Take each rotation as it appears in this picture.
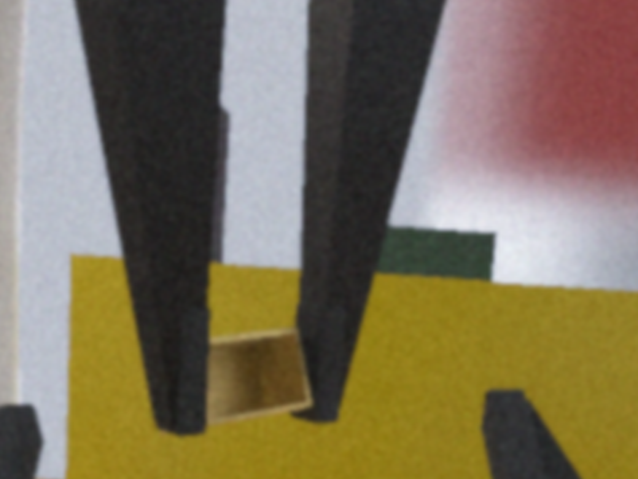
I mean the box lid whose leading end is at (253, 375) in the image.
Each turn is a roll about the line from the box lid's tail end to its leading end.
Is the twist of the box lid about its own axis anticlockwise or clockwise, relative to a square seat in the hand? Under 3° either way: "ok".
anticlockwise
